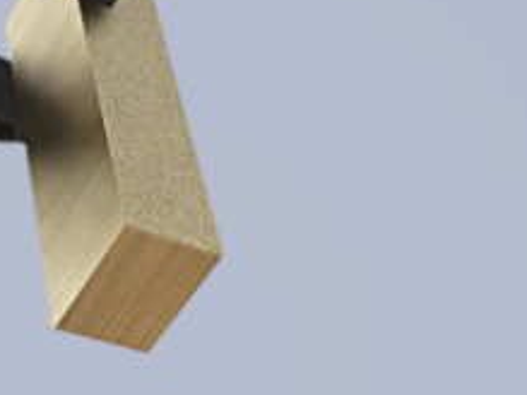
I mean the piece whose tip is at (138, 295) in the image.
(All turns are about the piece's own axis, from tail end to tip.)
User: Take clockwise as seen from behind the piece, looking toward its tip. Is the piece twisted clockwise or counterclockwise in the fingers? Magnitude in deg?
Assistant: Counterclockwise, 19 degrees
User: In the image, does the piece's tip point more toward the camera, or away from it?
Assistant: Toward
